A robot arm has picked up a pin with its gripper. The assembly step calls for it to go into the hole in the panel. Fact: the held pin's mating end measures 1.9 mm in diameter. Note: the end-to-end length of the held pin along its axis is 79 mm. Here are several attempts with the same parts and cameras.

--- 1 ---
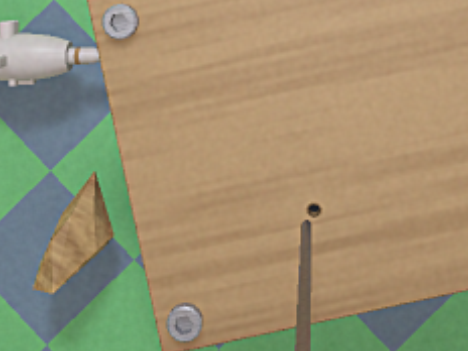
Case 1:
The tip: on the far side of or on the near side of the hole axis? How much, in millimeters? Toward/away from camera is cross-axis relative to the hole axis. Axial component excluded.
Far side, 1.1 mm
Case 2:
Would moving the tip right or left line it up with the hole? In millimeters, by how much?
Right, 1.1 mm
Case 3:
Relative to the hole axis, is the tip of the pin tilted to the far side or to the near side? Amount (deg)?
Near side, 2°
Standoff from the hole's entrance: 1.7 mm

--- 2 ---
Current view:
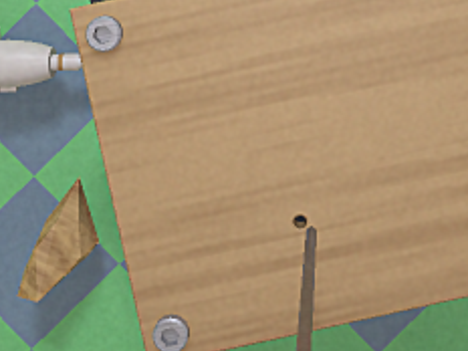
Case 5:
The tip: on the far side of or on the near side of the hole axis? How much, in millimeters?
Far side, 0.1 mm
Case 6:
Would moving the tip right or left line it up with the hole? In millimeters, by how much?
Left, 2.1 mm
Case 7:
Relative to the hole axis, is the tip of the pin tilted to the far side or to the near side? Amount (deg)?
Far side, 1°
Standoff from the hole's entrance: 1.4 mm

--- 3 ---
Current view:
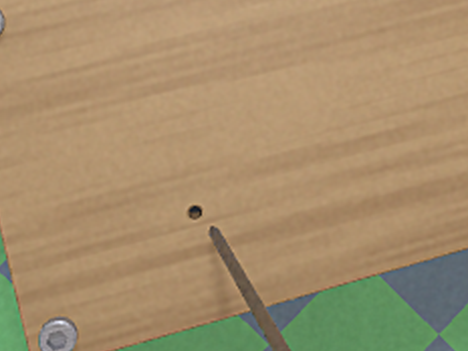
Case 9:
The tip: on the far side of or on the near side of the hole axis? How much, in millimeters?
Far side, 2.5 mm
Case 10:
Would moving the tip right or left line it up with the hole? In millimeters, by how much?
Left, 2.7 mm
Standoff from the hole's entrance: 0.2 mm

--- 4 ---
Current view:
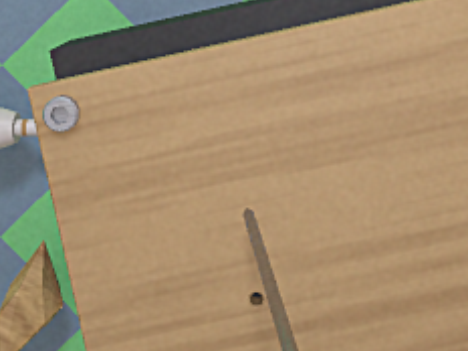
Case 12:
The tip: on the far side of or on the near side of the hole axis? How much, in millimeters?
Near side, 17.3 mm
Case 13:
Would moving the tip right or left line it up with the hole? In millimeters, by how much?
Right, 4.7 mm
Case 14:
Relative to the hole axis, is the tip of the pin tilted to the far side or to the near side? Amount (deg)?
Near side, 1°
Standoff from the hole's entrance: 3.9 mm

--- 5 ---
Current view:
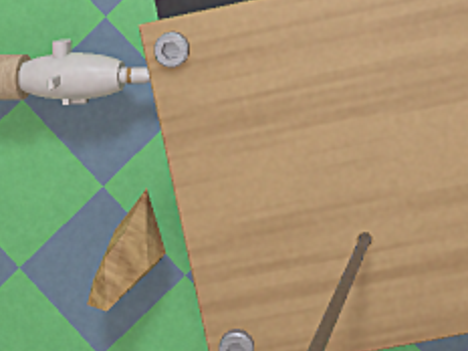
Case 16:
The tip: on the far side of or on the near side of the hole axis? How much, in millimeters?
Near side, 2.3 mm
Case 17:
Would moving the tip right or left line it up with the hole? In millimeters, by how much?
Left, 0.4 mm
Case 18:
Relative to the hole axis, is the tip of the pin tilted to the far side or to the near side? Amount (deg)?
Far side, 1°
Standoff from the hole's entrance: 2.3 mm

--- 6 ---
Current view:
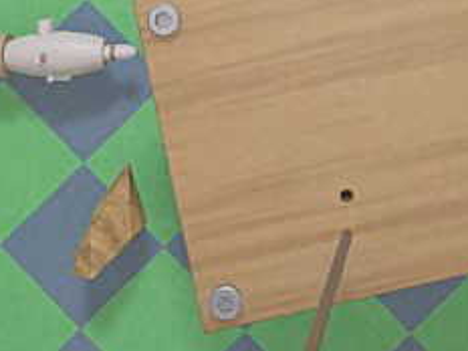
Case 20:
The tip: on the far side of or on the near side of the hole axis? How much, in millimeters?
Far side, 2.0 mm
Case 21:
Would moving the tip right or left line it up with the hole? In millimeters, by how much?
Right, 0.3 mm
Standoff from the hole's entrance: 12.6 mm

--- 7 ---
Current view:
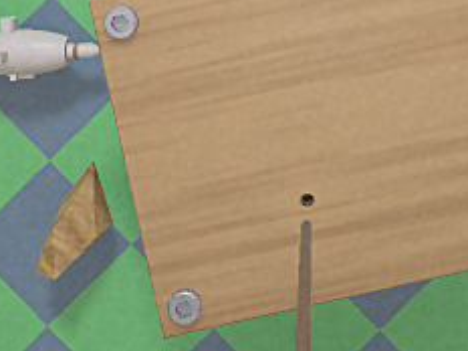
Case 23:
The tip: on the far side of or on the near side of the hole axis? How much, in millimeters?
0.0 mm
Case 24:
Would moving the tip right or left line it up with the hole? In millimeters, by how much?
0.0 mm
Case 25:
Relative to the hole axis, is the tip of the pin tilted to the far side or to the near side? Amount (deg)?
0°
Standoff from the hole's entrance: 9.9 mm

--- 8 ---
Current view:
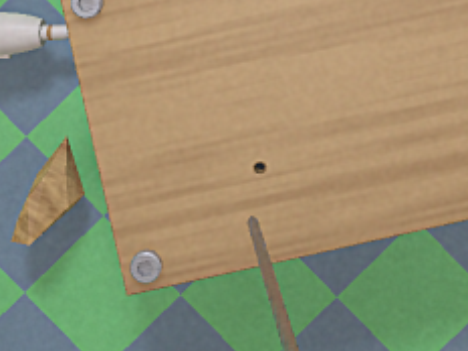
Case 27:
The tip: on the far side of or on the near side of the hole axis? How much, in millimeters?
Far side, 1.4 mm
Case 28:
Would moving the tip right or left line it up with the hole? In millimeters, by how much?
Left, 0.3 mm
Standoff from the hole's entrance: 23.6 mm
